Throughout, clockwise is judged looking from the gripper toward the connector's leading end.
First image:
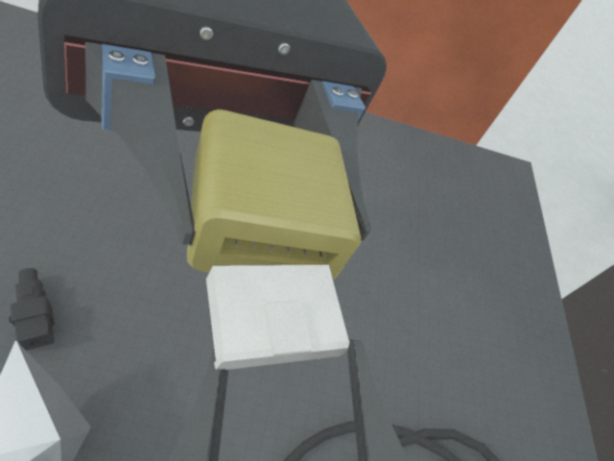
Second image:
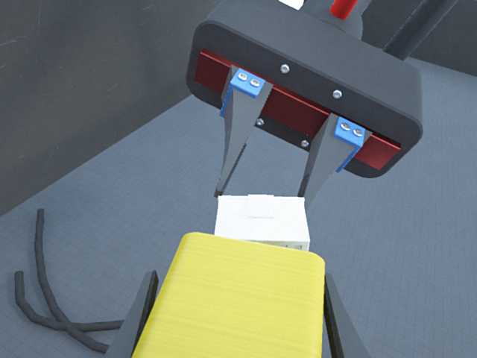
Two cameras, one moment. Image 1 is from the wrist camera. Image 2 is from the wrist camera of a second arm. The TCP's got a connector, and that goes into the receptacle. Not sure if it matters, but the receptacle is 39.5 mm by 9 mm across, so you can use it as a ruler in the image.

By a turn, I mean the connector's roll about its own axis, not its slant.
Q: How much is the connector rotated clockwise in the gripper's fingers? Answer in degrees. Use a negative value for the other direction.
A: 21.7
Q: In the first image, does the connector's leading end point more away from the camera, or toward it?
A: away
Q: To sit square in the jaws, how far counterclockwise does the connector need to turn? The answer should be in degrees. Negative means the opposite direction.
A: 21.7
